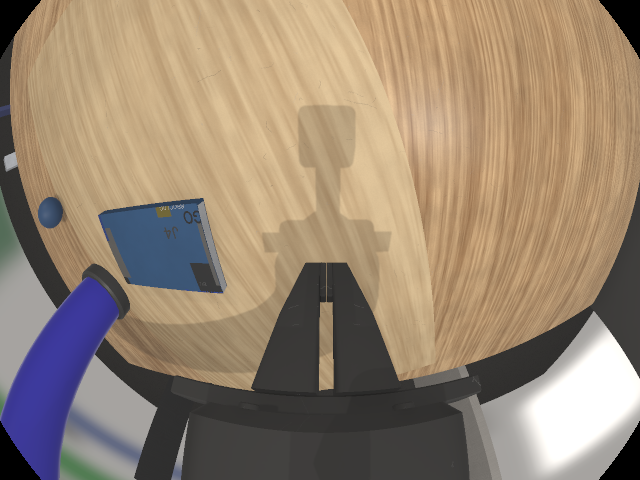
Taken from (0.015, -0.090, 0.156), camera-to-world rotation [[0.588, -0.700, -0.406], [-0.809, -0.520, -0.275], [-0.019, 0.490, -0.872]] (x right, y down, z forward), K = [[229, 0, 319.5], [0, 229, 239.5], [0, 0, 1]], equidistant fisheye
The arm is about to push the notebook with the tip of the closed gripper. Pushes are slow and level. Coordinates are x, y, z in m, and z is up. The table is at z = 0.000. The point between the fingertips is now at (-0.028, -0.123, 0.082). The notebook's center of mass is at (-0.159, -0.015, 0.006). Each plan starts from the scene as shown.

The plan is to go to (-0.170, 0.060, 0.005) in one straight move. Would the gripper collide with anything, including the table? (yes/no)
yes

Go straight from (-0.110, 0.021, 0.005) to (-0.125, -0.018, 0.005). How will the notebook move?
It slides, and turns clockwise by about 15° (seen from above).

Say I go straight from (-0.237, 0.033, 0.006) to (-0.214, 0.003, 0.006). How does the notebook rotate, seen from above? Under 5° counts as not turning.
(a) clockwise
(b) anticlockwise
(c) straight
b

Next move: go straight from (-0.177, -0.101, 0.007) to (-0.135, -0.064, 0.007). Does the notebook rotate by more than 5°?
Yes.

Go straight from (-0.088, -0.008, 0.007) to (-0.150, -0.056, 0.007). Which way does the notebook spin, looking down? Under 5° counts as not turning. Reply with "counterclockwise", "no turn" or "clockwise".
clockwise

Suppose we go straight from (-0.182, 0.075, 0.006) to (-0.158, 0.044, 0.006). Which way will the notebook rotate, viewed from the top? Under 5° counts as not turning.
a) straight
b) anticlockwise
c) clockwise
c

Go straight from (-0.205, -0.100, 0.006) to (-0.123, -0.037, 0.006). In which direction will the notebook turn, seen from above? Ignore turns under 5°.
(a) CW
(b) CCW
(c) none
b

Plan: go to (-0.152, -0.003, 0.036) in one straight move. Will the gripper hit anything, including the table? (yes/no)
no

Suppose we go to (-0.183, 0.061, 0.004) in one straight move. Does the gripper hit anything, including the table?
Yes.

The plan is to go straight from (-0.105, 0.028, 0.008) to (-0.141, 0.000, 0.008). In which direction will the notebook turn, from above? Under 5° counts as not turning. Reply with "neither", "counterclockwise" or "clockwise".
neither

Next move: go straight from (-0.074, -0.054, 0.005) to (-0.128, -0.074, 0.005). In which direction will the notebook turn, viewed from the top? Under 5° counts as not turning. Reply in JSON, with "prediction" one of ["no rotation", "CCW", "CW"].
{"prediction": "CW"}
